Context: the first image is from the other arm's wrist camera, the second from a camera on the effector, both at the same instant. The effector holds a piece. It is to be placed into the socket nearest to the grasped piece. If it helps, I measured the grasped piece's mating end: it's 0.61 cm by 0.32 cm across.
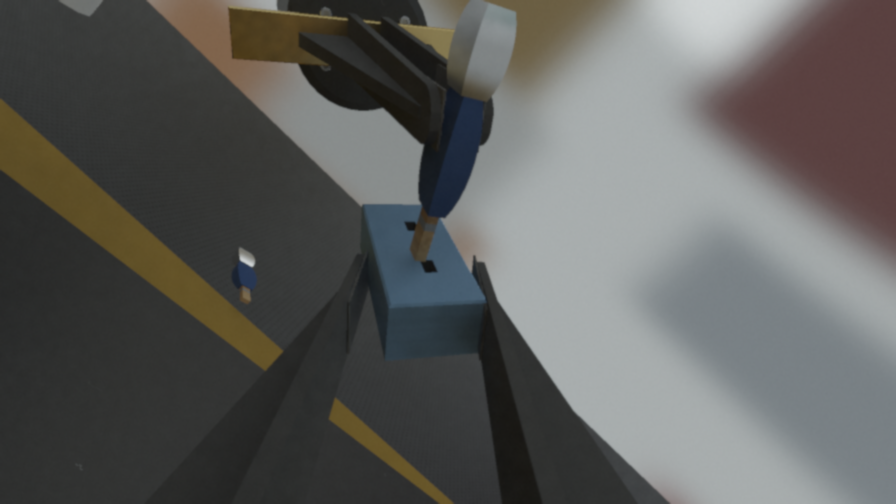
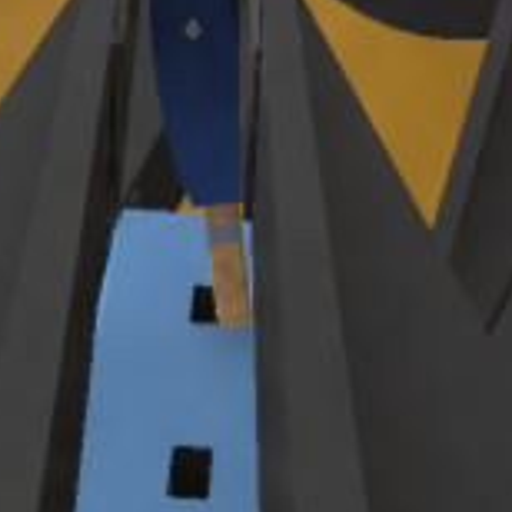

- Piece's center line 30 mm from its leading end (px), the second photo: (198, 28)
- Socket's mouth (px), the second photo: (209, 304)
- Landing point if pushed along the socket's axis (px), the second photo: (233, 325)
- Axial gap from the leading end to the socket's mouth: 1.7 mm
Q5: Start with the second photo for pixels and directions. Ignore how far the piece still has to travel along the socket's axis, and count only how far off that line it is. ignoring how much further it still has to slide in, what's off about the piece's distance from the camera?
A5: it's too close
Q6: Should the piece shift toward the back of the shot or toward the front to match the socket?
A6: Toward the back
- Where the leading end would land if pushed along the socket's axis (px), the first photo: (416, 260)
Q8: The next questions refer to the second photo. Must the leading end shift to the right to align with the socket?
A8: No
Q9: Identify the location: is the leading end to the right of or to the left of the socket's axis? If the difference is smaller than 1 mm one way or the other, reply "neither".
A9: Right
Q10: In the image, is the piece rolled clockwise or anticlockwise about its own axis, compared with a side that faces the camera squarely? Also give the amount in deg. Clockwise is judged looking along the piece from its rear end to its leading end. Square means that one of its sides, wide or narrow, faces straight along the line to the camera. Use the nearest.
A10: Clockwise, 4 deg
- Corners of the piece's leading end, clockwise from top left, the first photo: (409, 248), (419, 250), (425, 262), (414, 261)
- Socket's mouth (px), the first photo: (428, 266)
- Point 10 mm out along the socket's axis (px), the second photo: (213, 217)
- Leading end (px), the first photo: (417, 255)
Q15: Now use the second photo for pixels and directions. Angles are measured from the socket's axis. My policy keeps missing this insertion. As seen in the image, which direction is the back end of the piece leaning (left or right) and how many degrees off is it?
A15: Left, 9 degrees
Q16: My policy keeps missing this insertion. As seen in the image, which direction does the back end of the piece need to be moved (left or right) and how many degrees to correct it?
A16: Right, 9 degrees
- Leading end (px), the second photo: (234, 310)
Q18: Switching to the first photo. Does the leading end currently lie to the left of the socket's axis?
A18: Yes
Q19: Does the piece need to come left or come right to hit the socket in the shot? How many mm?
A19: Right, 3.4 mm
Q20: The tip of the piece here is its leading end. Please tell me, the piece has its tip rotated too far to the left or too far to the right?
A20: Too far to the left.
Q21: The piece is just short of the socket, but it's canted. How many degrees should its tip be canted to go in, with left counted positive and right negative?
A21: -10°
